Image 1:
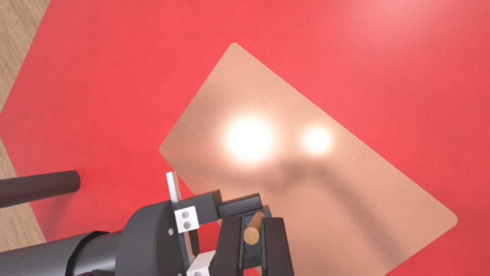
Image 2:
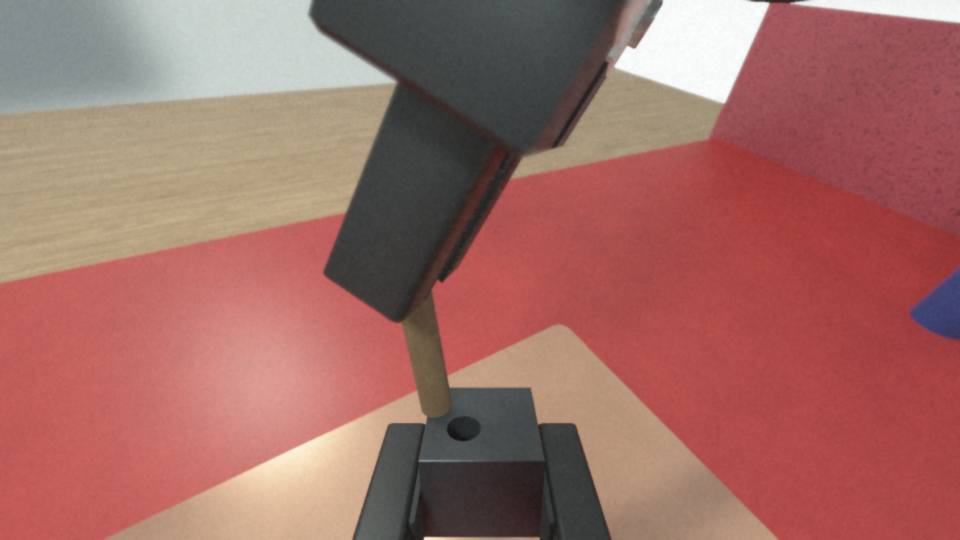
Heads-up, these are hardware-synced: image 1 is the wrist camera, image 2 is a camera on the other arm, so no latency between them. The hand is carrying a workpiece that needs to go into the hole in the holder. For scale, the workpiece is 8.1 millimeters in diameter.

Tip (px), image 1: (259, 217)
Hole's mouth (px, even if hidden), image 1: (253, 228)
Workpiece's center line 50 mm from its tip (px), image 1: (251, 235)
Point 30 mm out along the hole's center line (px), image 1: (253, 244)
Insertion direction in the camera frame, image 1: [0.04, 0.14, 0.99]
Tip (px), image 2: (436, 405)
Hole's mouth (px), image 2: (463, 428)
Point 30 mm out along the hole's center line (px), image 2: (461, 317)
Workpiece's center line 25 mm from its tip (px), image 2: (420, 324)
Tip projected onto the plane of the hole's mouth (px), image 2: (437, 409)
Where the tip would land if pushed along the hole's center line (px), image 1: (259, 216)
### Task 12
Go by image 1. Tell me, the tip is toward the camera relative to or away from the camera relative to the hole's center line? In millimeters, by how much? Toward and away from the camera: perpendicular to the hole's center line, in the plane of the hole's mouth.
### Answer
Toward, 8.5 mm
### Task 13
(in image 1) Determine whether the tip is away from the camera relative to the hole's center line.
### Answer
No
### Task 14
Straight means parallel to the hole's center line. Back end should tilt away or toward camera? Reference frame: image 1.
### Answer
away
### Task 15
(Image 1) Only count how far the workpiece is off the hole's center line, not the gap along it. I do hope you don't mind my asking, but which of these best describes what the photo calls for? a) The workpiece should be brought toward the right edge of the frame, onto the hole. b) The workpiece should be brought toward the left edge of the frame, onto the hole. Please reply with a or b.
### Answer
b
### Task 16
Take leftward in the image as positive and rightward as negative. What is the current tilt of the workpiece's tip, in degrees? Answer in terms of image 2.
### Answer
-6°
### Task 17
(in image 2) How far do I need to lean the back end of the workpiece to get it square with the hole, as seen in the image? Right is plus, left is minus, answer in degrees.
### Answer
6°
